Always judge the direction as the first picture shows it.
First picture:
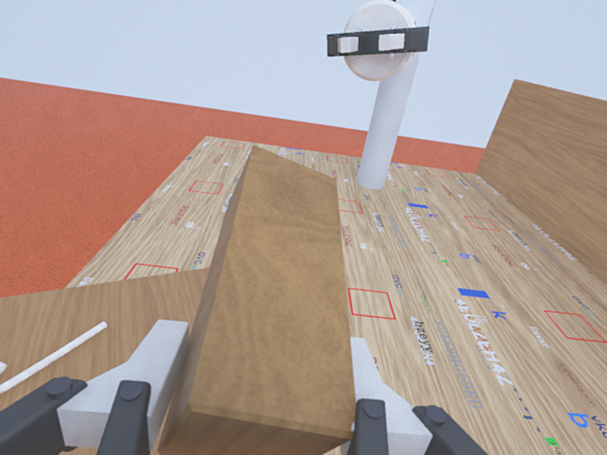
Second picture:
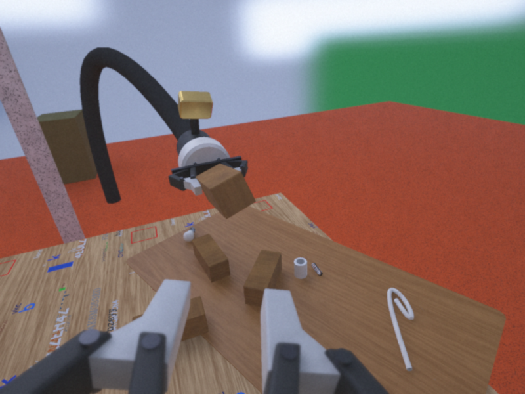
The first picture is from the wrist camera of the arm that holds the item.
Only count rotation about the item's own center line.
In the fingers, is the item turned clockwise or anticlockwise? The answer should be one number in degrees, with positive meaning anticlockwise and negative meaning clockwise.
-17
